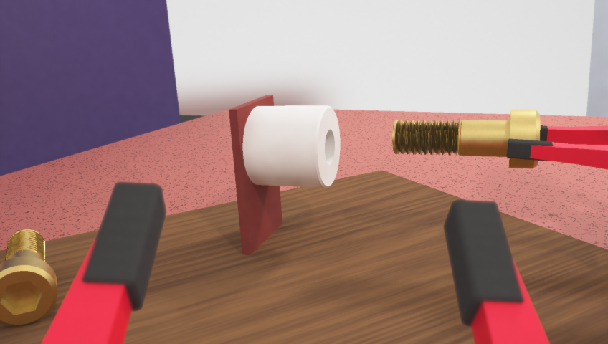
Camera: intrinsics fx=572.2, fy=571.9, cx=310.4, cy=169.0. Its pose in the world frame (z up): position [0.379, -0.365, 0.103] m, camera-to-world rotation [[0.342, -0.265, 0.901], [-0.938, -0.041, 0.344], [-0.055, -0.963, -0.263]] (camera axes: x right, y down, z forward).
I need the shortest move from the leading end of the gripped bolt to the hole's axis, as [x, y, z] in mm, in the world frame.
[0.0, 0.0, -6.6]

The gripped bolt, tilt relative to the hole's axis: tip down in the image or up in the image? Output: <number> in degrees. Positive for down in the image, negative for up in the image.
0

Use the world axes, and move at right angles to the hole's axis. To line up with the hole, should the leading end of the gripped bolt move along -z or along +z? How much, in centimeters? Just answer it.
-z, 0.66 cm

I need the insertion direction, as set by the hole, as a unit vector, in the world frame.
[-0.03, 1.00, 0.00]
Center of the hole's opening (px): (329, 147)
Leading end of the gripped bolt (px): (395, 136)
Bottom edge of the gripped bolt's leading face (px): (394, 153)
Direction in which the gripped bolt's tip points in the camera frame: [-0.95, -0.03, 0.32]
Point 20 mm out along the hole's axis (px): (363, 147)
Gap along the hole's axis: 3.85 cm
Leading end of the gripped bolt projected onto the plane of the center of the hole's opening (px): (329, 136)
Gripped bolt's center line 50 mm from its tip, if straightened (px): (488, 138)
